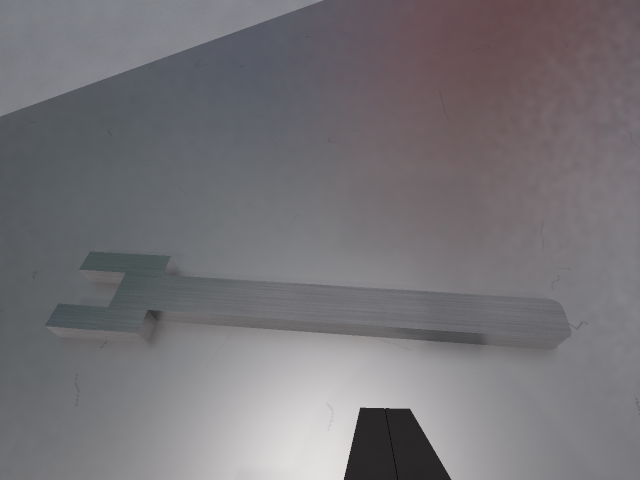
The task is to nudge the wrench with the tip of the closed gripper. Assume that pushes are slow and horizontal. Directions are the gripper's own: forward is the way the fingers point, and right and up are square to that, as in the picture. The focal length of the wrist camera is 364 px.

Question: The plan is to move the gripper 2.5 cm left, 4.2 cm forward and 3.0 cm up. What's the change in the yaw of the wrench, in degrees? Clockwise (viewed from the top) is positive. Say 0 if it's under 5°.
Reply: -19
